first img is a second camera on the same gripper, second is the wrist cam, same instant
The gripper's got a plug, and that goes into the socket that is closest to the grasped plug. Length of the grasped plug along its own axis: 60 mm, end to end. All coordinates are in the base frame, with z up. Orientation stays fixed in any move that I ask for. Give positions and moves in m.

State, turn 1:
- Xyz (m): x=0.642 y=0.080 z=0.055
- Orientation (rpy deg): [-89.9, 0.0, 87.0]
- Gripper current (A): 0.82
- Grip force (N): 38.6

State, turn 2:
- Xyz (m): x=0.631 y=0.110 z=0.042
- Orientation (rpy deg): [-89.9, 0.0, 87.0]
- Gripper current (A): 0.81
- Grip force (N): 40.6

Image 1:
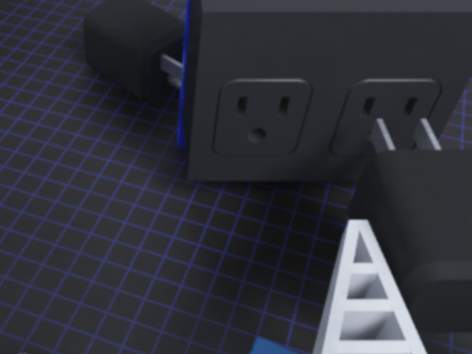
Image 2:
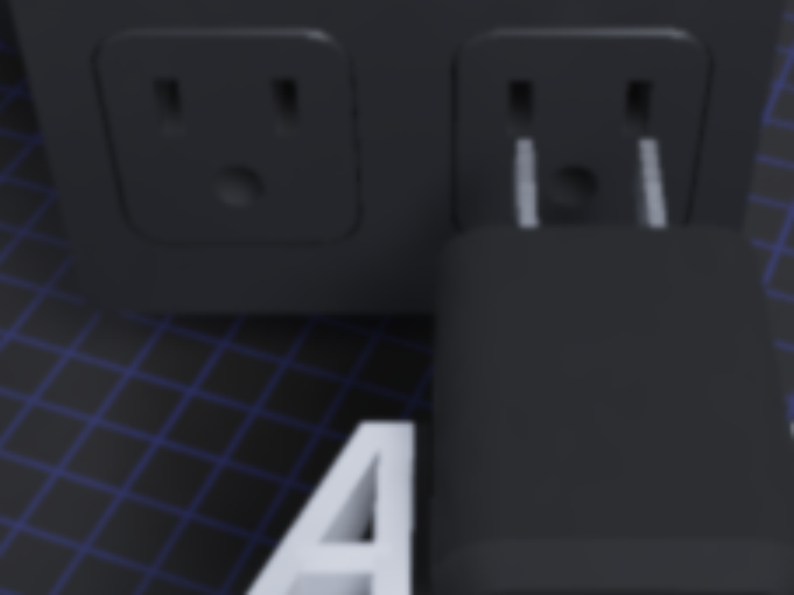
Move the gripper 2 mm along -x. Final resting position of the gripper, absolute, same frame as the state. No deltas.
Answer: x=0.629 y=0.110 z=0.042
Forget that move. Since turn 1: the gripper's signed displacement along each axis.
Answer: x=-0.011 y=0.030 z=-0.013
